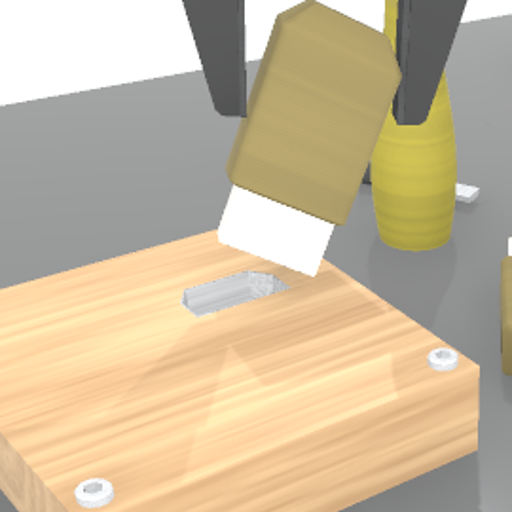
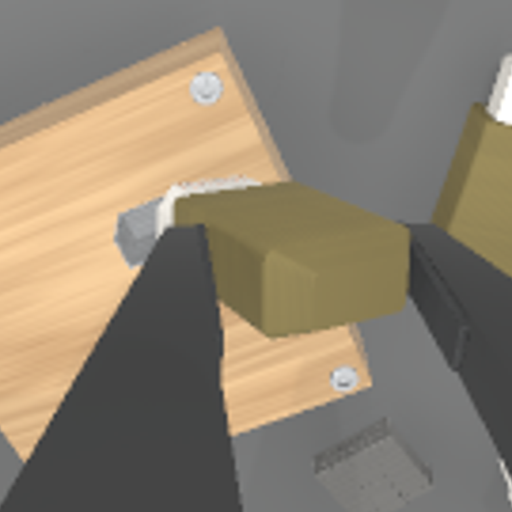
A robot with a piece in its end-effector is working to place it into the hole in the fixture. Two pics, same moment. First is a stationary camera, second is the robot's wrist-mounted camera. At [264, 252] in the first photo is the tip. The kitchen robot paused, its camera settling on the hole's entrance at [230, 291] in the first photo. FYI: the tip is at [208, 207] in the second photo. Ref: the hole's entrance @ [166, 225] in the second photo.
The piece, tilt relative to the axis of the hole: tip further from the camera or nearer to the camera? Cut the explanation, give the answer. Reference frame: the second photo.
further
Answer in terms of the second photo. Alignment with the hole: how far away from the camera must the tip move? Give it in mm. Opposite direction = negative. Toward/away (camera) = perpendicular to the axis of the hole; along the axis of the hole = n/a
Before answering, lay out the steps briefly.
The second photo: tip at [208, 207], hole at [166, 225]
The first photo: tip at [264, 252], hole at [230, 291]
Let g be the gap along the axis, d the offset away from the second photo's camera, and s the offset to the right in the second photo
s ≈ 8.4 mm
In the second photo it looks -4.6 mm out along the axis: 0.45 g + 0.89 d - 0.05 s = -4.6
In the first photo it looks 8.0 mm out along the axis: 0.89 g - 0.46 d - 0.02 s = 8.0
Solving: g = 5.4 mm, d = -7.4 mm
Answer: 7.4
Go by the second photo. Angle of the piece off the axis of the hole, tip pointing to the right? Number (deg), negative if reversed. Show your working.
Tip at [208, 207]
50 mm back along its center line: [345, 284]
If it were straight, that would be at [203, 347]
The difference has a component of 137.1 px to the right
At about 6.5 px/mm, that's 137.1 / 6.5 = 21.1 mm
Its tail end leans asin(21.1 / 50) = 25° that way, so its tip points to the left
Answer: -25
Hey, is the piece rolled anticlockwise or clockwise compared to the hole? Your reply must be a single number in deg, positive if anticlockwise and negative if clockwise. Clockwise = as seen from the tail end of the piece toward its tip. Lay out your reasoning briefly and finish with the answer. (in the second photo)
Across its tip, its midline runs from [208, 179] to [208, 235]
Matched to the hole, that would run from [196, 184] to [220, 230]
So it's rolled about 26° clockwise
Answer: -26
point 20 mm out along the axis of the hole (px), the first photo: [219, 207]
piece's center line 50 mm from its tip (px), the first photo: [342, 38]
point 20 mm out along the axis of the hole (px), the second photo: [160, 271]
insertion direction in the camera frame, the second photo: [0.08, -0.31, 0.95]
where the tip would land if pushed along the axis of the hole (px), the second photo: [208, 196]
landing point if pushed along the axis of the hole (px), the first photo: [267, 274]
